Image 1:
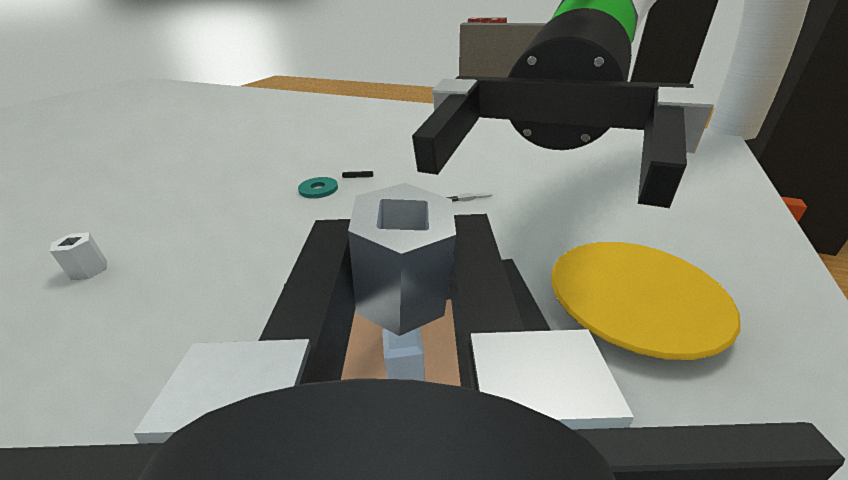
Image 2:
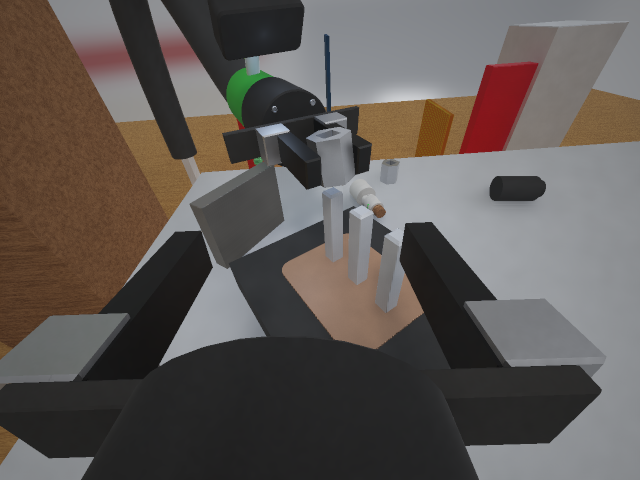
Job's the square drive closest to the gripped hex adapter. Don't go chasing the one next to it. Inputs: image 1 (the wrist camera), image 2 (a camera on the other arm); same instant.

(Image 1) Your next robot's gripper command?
Tilt the gripped hex adapter's back end 4° left and 6° away from the camera, pivoting on its leading end. Twist it 7° counterclockwise, as seen from its back end. Move the gripped hex adapter 0.9 mm left and 5.0 mm towards the camera. Then slide it straight on.
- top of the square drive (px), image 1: [402, 336]
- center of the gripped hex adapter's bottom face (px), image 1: [401, 296]
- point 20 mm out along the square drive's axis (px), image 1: [397, 290]
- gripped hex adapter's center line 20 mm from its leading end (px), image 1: [402, 248]
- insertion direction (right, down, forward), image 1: [0.03, 0.82, 0.57]
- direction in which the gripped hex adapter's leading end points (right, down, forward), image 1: [-0.06, 0.76, 0.65]
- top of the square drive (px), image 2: [332, 191]
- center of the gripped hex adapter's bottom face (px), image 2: [334, 178]
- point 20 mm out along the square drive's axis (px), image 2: [331, 167]
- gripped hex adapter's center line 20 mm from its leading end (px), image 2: [330, 152]
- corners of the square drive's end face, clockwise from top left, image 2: [323, 190], [333, 186], [341, 191], [331, 195]
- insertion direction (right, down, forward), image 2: [0.06, 0.75, 0.66]
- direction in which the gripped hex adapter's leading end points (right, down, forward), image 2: [0.18, 0.77, 0.61]
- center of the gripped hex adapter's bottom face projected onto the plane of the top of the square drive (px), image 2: [335, 193]
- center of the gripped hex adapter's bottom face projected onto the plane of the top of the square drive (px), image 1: [403, 324]
